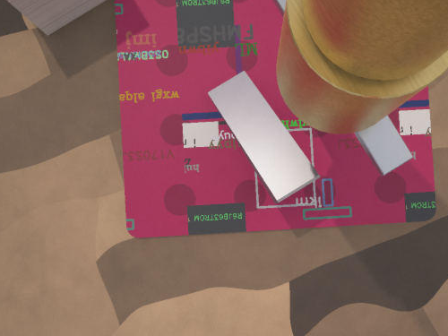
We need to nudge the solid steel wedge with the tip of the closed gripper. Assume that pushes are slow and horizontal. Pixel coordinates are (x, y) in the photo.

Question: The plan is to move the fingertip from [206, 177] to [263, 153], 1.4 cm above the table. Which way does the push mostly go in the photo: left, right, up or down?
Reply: right

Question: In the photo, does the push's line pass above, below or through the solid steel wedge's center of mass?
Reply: Through it

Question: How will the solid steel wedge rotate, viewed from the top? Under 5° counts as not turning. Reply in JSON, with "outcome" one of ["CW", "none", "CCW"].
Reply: {"outcome": "none"}
